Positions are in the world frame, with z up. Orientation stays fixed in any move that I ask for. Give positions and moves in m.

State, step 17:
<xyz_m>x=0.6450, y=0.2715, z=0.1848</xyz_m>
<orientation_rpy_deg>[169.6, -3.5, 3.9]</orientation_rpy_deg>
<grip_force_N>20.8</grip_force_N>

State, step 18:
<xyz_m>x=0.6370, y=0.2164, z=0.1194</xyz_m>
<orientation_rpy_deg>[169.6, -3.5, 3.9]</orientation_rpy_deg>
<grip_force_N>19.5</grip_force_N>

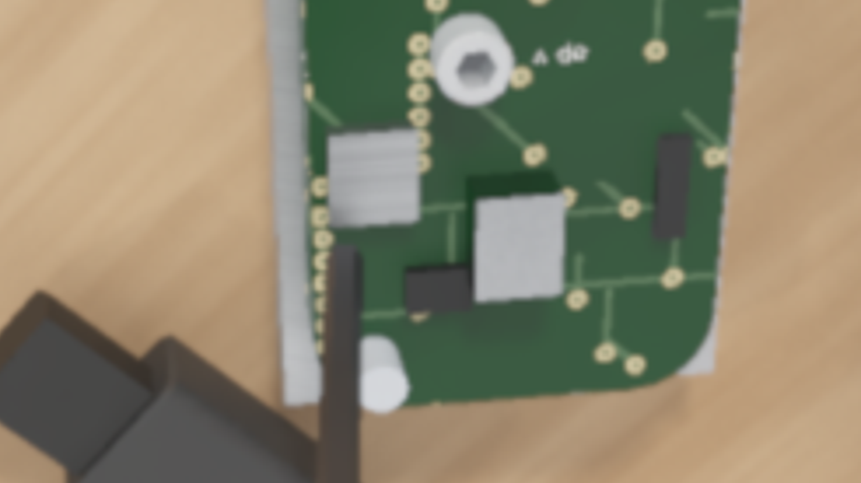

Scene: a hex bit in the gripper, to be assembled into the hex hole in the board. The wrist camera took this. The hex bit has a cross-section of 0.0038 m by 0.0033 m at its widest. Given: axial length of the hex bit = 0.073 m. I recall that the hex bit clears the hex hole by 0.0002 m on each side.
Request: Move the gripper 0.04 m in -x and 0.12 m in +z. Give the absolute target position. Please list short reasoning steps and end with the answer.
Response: Now at x=0.6370, y=0.2164, z=0.1194
Move by x=-0.0400, y=0.0000, z=0.1200
x: 0.6370 - 0.0400 = 0.5970
y: 0.2164 + 0.0000 = 0.2164
z: 0.1194 + 0.1200 = 0.2394
Answer: x=0.5970, y=0.2164, z=0.2394
